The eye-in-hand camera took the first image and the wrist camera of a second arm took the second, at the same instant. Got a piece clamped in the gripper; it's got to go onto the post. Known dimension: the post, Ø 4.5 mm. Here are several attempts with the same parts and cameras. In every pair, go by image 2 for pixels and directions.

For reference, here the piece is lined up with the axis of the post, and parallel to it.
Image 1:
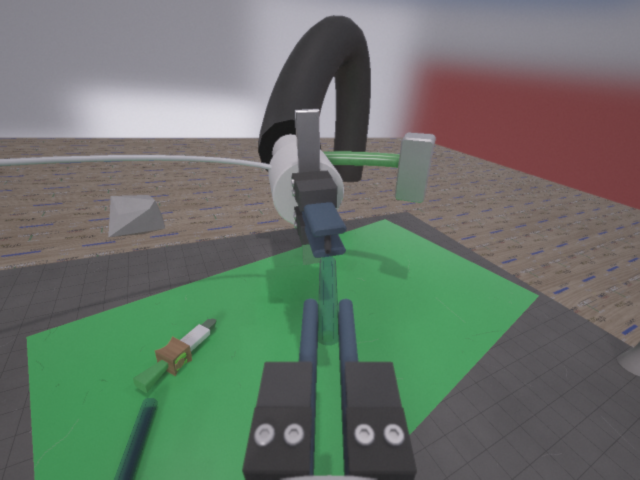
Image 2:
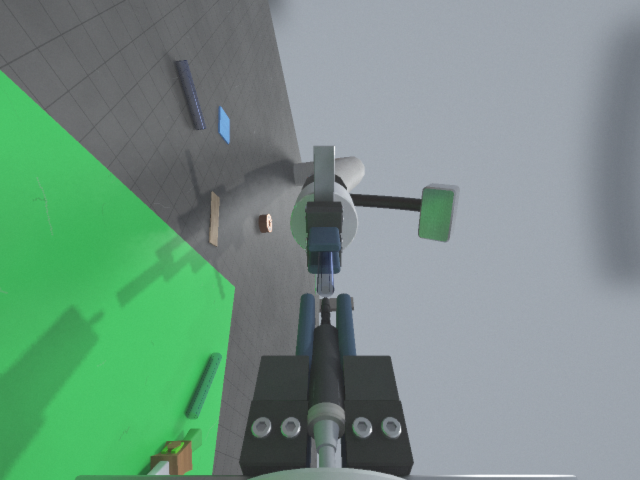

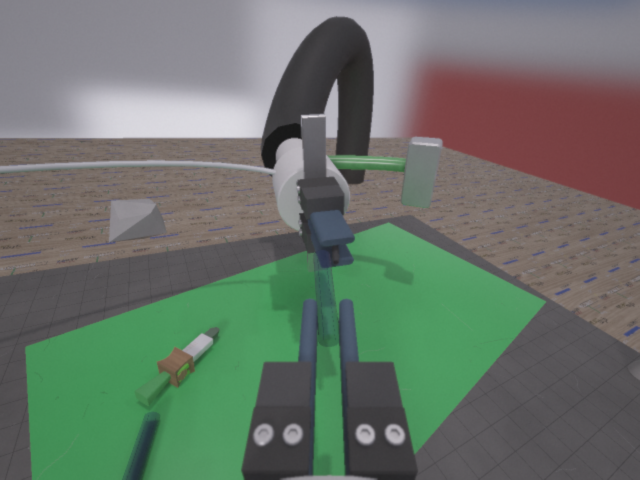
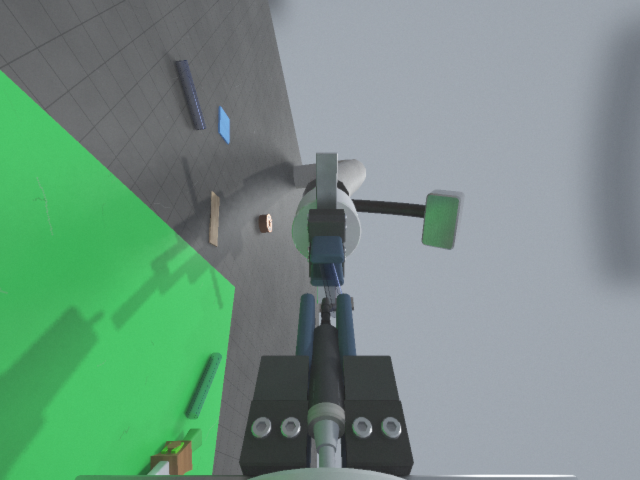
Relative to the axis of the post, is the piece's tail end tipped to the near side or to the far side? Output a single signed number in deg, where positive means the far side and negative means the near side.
-5
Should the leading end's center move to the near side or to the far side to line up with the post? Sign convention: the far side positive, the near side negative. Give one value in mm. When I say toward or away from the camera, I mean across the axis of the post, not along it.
-8
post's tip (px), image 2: (325, 300)
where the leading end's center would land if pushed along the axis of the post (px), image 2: (338, 314)
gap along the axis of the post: 3 mm

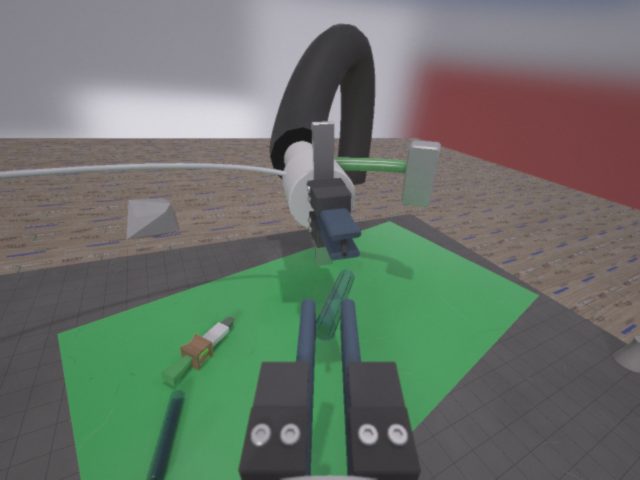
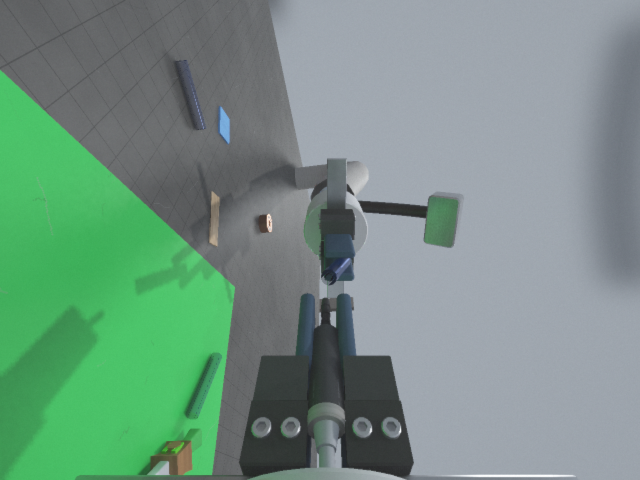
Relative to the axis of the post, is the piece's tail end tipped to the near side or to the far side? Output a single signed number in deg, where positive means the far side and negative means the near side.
14
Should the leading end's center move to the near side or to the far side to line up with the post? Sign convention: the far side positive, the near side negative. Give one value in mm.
0
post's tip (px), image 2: (325, 300)
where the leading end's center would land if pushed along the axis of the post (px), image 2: (329, 300)
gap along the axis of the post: 24 mm

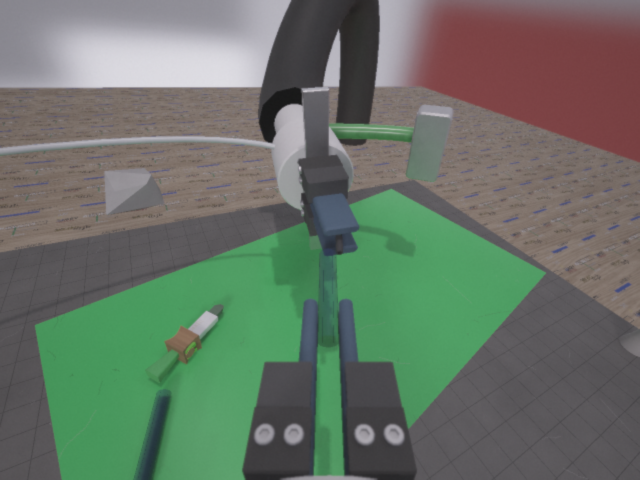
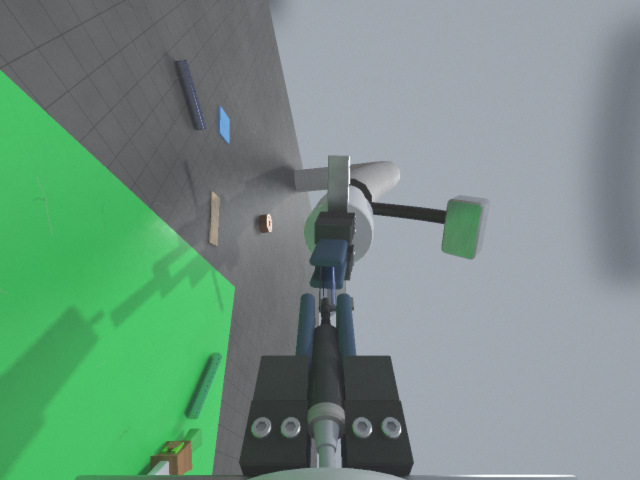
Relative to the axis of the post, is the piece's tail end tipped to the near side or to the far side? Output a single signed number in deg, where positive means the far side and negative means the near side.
0
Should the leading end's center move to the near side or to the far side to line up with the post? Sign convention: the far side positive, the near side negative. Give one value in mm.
-7
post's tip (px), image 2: (325, 300)
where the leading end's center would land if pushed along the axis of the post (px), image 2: (327, 312)
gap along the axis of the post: 2 mm

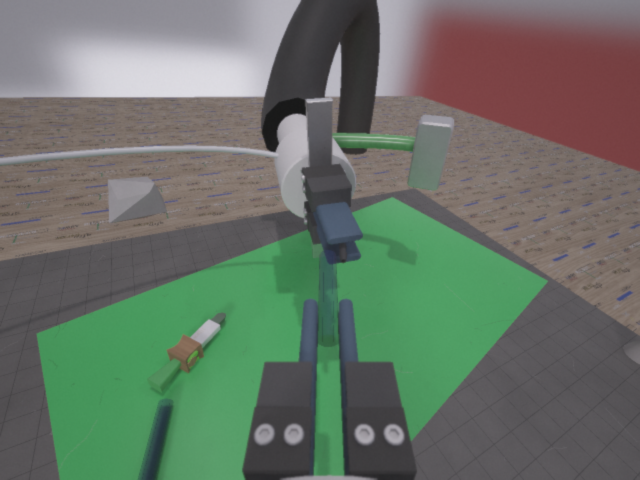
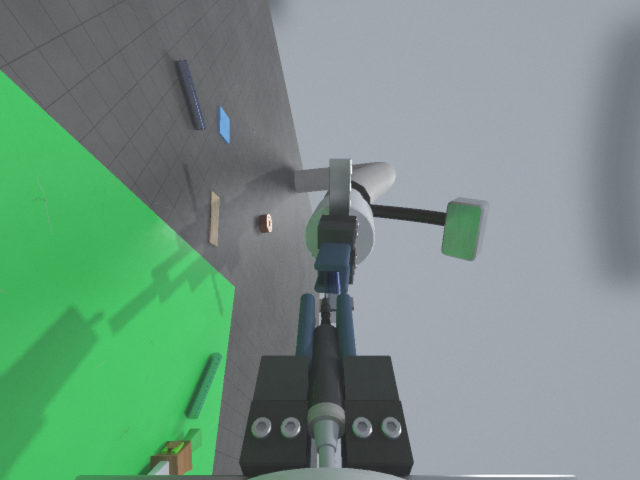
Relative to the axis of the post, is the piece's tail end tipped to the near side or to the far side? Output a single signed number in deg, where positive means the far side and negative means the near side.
0
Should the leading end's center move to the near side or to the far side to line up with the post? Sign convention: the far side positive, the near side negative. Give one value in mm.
-9
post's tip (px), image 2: (325, 300)
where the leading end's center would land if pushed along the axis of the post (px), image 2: (333, 315)
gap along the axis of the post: 0 mm
